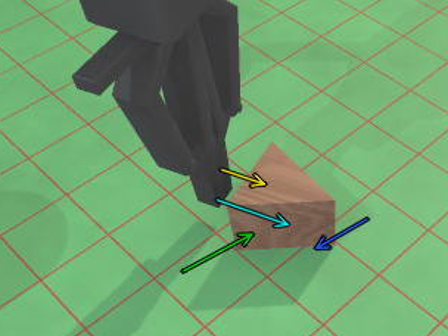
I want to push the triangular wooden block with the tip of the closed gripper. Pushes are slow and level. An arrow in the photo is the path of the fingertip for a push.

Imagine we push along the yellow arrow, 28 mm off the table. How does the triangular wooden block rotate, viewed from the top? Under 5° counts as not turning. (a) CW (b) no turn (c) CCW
b
